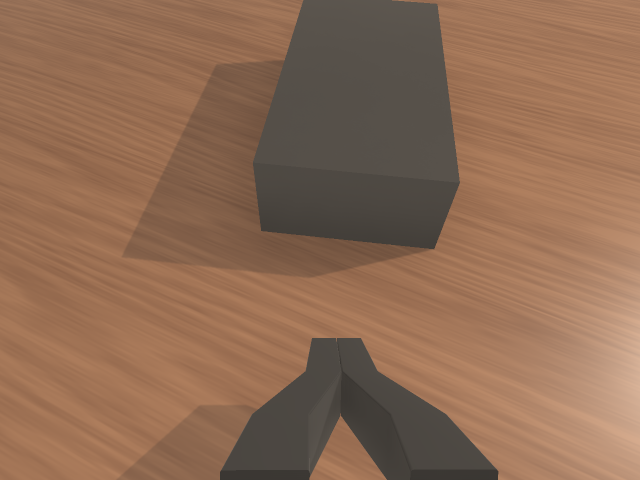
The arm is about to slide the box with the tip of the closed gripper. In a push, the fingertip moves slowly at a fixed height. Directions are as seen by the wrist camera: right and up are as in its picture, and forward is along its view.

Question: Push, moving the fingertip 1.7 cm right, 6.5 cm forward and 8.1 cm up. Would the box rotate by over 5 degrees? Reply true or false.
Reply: false

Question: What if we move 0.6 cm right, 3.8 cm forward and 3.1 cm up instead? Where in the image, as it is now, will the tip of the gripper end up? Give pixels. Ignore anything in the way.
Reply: (347, 261)

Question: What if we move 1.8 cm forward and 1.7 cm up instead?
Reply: (334, 300)

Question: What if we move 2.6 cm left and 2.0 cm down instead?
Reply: (259, 416)
